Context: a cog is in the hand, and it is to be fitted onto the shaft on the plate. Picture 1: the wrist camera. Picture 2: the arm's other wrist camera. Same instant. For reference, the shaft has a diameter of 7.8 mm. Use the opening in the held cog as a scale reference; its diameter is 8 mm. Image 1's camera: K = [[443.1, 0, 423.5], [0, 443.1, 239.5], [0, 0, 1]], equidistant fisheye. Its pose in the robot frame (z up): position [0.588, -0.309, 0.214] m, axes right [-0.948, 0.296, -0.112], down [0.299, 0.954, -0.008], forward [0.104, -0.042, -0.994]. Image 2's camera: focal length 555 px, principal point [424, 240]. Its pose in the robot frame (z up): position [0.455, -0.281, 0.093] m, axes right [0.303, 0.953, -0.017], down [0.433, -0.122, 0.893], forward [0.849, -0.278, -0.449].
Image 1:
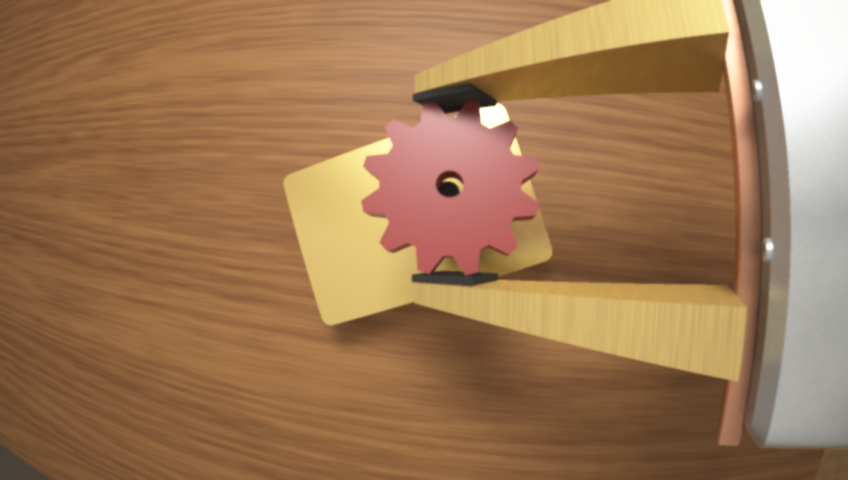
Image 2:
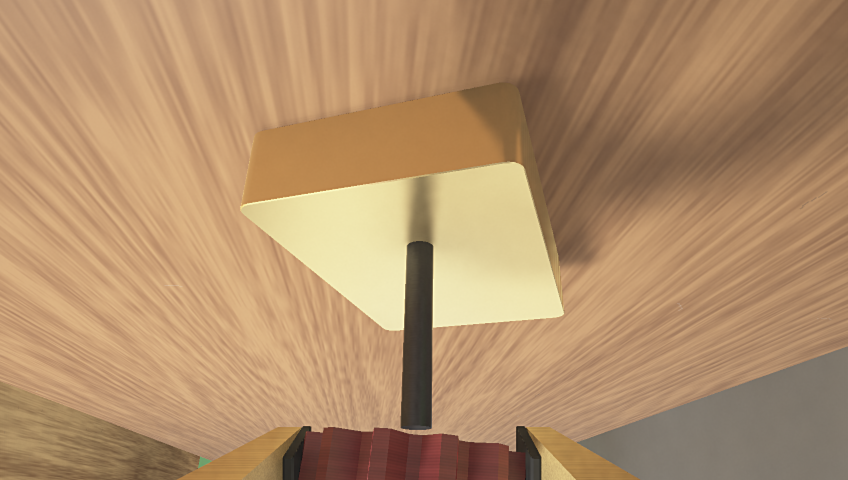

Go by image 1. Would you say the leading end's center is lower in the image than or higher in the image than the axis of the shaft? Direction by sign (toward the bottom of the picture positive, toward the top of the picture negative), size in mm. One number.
0

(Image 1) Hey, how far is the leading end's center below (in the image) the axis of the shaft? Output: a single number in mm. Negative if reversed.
0

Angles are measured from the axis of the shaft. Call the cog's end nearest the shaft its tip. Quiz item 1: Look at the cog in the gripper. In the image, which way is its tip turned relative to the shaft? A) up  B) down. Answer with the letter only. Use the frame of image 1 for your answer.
B

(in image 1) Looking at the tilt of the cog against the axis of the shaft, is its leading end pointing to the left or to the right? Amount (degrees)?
0 degrees

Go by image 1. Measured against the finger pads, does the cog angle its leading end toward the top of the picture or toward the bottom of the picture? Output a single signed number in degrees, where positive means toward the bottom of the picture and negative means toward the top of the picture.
5

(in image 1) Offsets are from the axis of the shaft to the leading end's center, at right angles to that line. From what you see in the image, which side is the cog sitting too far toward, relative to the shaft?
The right
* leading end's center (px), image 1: [451, 191]
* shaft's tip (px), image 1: [447, 192]
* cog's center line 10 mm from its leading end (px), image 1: [449, 184]
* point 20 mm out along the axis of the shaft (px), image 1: [443, 184]
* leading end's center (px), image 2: [415, 446]
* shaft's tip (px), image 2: [416, 427]
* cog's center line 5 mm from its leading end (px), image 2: [413, 468]
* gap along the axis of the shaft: 4 mm
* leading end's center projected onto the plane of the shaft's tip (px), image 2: [415, 427]
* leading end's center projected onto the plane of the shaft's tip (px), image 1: [452, 192]
